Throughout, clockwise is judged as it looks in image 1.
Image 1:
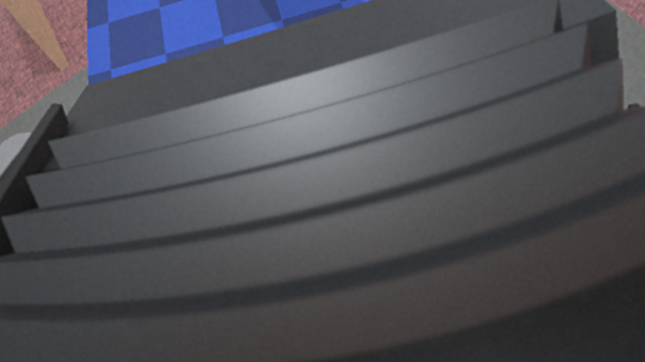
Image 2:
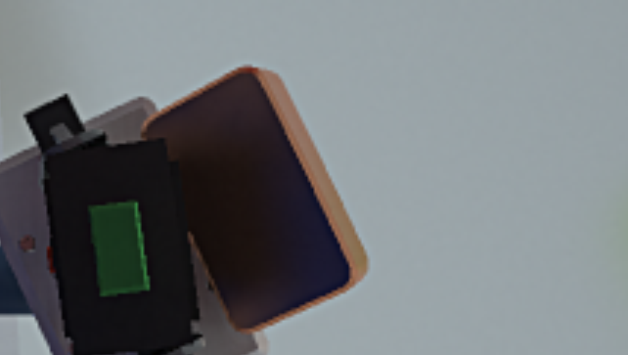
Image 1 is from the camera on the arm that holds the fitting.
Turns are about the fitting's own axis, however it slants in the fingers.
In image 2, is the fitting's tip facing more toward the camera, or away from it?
toward
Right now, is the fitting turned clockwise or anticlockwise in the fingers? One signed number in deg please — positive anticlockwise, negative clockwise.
18
